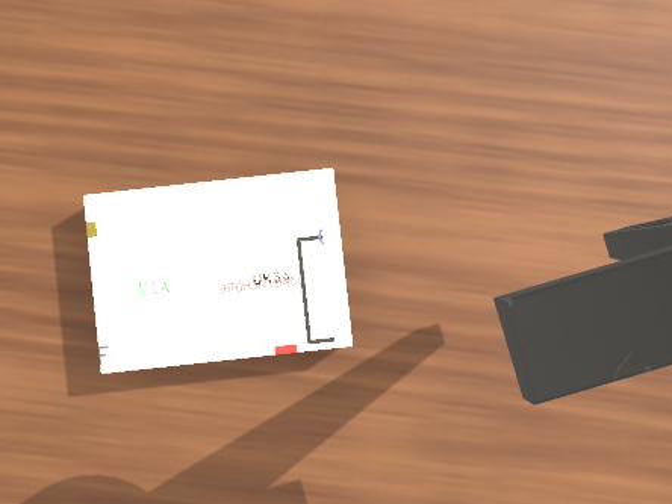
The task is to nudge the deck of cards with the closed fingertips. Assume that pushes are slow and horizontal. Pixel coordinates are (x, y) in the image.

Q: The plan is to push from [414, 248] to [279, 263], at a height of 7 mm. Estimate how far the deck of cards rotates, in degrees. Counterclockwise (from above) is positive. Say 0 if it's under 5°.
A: 0
